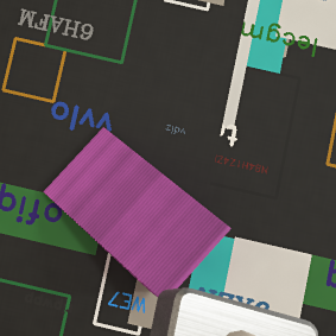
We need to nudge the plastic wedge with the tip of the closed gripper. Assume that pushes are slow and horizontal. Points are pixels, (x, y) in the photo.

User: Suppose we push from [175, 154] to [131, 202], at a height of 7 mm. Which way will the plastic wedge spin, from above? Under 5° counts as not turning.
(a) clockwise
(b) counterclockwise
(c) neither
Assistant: b
